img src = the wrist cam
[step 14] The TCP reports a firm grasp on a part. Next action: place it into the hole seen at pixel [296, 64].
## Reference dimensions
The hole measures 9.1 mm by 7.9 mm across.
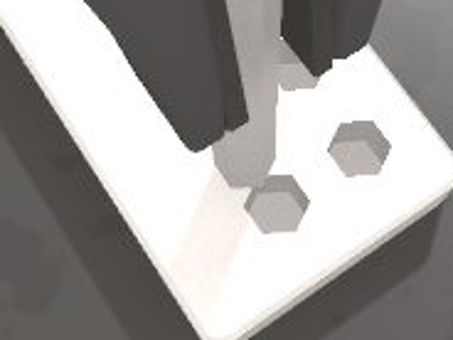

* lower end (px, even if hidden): (244, 163)
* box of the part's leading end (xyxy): [220, 141, 269, 185]
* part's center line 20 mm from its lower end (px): (242, 109)
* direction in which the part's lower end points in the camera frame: [-0.01, 0.40, 0.92]
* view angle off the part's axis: 18°
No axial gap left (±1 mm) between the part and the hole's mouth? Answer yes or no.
yes
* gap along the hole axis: 0 mm
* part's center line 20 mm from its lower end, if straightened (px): (243, 117)
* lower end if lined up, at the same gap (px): (297, 63)
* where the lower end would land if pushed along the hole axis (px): (244, 163)
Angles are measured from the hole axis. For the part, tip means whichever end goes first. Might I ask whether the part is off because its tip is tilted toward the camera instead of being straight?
Yes
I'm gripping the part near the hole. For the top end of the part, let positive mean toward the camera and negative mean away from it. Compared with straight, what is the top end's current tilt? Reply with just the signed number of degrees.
-3
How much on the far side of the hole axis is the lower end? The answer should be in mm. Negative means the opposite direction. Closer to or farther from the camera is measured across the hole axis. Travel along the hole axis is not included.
-15
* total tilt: 3°
